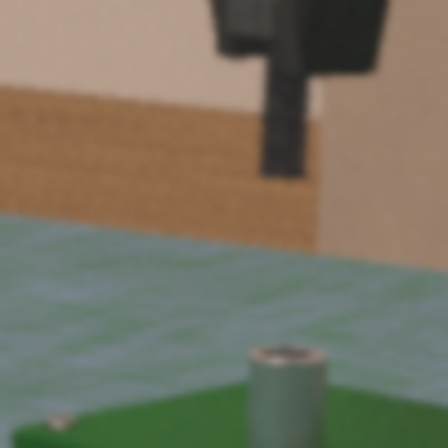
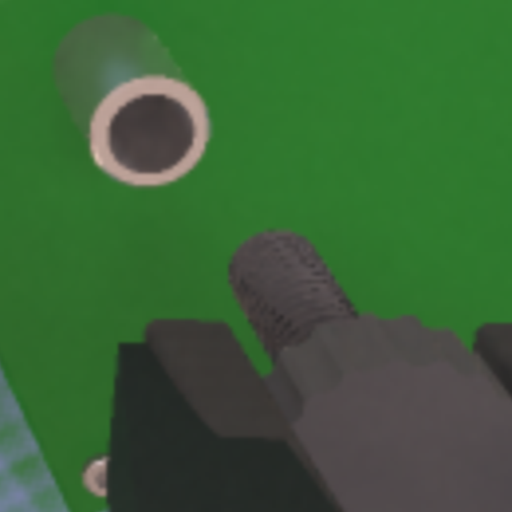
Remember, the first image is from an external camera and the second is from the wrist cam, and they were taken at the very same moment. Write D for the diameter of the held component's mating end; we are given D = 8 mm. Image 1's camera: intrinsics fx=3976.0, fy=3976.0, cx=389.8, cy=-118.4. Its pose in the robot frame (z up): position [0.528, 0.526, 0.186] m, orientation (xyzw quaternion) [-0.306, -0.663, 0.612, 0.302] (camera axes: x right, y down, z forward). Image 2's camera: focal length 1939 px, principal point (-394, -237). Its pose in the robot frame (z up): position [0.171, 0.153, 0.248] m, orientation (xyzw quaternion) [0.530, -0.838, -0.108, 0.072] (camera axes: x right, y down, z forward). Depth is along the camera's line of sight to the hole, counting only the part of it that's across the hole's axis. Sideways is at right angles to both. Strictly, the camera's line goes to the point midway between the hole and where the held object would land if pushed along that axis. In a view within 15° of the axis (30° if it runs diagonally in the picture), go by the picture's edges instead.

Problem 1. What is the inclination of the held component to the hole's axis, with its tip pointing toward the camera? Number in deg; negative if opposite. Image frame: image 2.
+1

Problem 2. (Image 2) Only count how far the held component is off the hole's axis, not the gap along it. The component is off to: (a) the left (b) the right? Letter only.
b

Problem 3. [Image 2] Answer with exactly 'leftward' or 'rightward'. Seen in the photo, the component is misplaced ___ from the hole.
rightward
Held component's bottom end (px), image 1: (282, 176)
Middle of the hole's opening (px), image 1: (288, 353)
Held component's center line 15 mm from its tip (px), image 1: (287, 78)
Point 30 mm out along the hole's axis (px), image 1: (292, 157)
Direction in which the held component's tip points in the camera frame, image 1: [-0.05, 1.00, 0.07]
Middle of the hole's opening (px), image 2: (151, 134)
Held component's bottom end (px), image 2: (272, 268)
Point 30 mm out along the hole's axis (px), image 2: (250, 293)
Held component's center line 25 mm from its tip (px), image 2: (384, 450)
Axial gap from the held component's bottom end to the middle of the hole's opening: 27 mm
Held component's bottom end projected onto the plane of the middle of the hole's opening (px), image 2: (180, 130)
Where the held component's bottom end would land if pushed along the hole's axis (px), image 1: (277, 350)
